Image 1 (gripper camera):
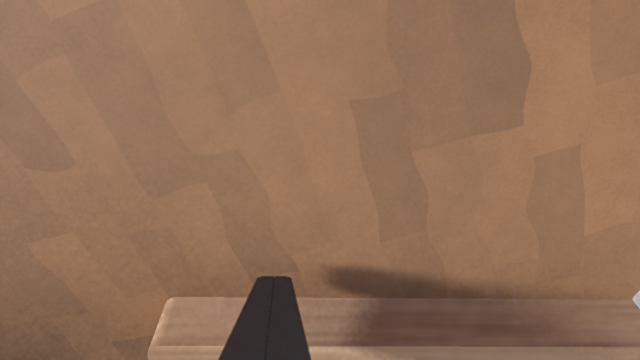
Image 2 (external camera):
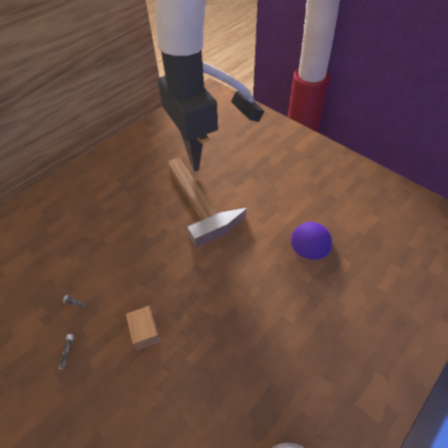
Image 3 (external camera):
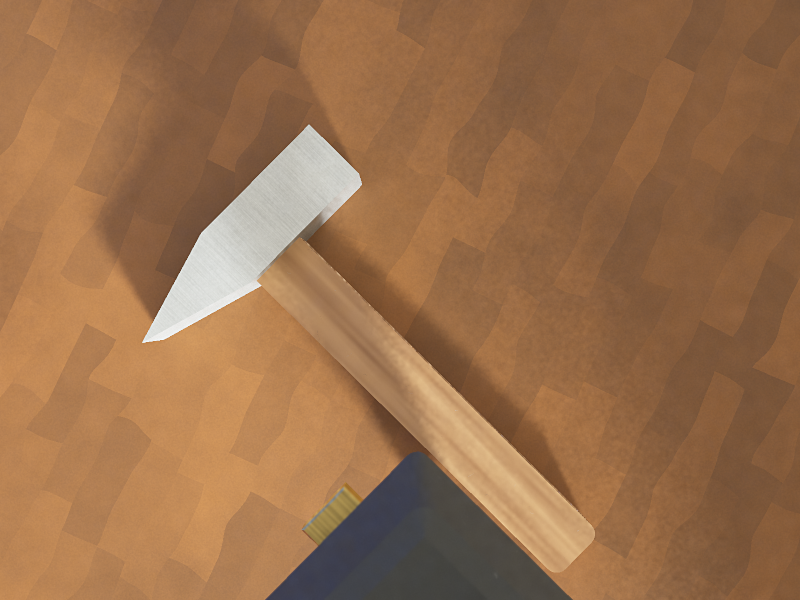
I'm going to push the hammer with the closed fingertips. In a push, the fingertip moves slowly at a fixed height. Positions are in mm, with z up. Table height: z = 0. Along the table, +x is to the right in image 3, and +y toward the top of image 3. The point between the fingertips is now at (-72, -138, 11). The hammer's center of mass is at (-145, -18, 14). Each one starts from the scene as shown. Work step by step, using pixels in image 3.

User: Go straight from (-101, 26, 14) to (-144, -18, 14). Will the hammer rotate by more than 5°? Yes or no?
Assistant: Center of mass: (279, 246)
Path: (383, 142) to (281, 244)
The line of the push goes through the center of mass.
That leaves almost no lever to turn it.
Answer: No

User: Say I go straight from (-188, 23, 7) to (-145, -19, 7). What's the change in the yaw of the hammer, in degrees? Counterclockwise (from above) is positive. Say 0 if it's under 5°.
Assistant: Center of mass: (279, 246)
Path: (183, 152) to (281, 249)
Looking along the push, its line passes 1 mm right of the center of mass.
That leaves almost no lever to turn it.
Answer: 0

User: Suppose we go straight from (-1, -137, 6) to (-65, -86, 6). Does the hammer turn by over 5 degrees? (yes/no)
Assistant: Center of mass: (279, 246)
Path: (616, 523) to (467, 404)
Looking along the push, its line passes 2 mm left of the center of mass.
That leaves almost no lever to turn it.
Answer: no
